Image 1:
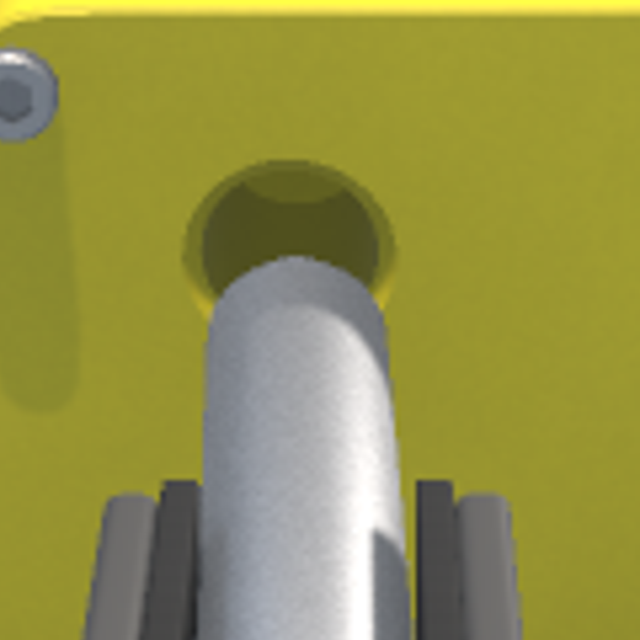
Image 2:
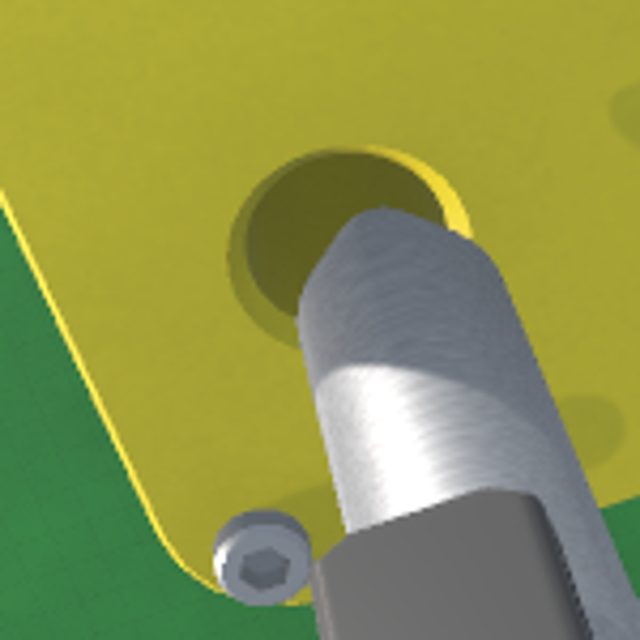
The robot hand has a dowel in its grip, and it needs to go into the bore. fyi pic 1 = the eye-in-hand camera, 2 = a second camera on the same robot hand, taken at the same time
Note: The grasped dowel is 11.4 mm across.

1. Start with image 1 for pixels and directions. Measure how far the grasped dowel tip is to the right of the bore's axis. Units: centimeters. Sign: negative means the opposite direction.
0.05

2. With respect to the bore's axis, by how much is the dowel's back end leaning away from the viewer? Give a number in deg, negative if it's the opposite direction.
1

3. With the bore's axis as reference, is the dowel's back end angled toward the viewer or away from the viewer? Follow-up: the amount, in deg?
away, 1°

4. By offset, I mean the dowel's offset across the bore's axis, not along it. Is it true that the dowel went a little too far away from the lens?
Yes

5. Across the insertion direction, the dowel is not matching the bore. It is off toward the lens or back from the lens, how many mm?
Back from the lens, 1.8 mm.
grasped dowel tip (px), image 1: (295, 294)
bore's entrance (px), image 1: (289, 259)
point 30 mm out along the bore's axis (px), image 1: (278, 475)
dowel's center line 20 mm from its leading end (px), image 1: (299, 441)
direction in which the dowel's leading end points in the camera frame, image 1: [-0.04, -0.46, 0.89]
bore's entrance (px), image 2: (349, 252)
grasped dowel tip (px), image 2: (381, 250)
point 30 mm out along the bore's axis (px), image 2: (446, 619)
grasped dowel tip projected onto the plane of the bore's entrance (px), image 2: (377, 236)
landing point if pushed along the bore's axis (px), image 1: (296, 285)
